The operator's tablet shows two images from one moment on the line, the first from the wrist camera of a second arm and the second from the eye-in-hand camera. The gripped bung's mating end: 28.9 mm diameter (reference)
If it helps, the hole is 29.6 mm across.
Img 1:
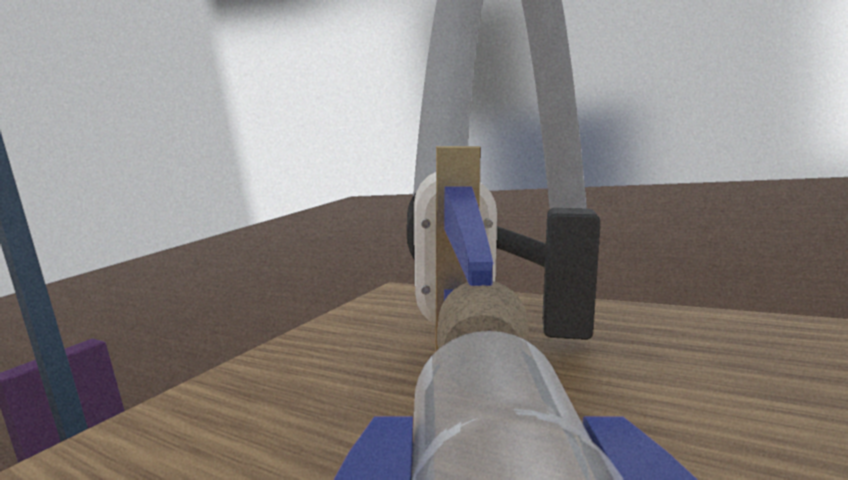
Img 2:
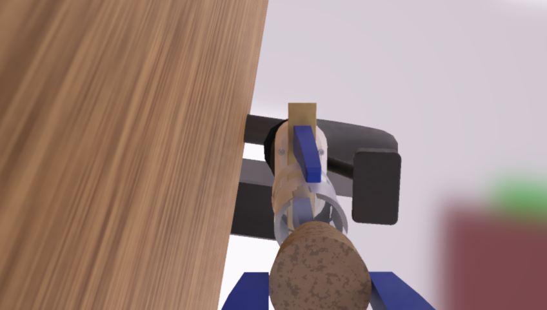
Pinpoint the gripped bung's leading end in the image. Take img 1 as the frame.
(482, 355)
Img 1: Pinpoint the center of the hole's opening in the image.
(487, 400)
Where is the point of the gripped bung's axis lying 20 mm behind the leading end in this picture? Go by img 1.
(482, 335)
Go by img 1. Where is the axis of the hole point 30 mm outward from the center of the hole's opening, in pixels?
(476, 351)
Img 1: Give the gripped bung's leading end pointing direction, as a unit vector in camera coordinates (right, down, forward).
[-0.10, 0.12, -0.99]
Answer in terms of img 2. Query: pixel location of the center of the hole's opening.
(311, 228)
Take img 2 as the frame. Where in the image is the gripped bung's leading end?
(316, 250)
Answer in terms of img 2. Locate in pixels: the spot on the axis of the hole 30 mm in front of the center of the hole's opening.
(317, 256)
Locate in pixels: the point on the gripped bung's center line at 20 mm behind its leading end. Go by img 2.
(317, 269)
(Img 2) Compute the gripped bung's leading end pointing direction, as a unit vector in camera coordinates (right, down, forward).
[0.08, -0.07, 0.99]
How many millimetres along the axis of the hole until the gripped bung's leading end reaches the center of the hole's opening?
29.1 mm
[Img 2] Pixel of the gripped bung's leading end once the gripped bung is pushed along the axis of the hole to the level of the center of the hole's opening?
(309, 224)
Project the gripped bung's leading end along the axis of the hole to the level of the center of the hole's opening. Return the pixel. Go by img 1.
(495, 402)
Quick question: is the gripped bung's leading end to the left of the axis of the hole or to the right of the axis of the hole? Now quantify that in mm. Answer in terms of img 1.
1.7 mm right
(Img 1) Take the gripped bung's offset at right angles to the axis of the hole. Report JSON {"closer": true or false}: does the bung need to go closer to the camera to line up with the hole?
{"closer": true}
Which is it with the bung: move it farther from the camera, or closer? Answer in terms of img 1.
Move it closer to the camera, 1.1 mm.
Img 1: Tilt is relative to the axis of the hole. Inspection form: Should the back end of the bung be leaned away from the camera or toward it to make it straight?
The back end should be leaned 6° toward the camera.
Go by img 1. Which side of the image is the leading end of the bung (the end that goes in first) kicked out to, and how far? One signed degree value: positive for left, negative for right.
4°
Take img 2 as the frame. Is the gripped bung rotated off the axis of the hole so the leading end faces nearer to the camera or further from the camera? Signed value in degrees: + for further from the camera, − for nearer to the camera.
+7
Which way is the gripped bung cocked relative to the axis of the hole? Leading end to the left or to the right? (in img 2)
right
